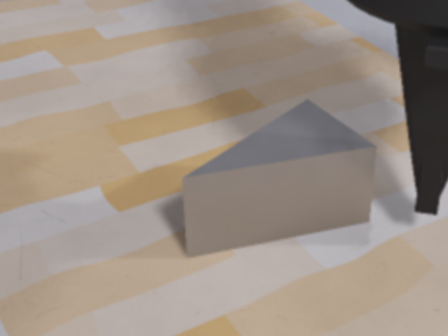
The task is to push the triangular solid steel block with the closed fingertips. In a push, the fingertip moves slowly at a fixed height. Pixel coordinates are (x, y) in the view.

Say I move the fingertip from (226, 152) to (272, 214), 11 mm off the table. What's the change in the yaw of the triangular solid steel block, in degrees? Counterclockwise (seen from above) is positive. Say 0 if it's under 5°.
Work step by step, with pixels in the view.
In the view, it goes mostly down.
The center of mass is at (291, 177). Projected to the push's height, it's at (291, 189).
The push's line passes left of the center of mass.
Pushing down, left of the center of mass, turns it counterclockwise.
Answer: 38
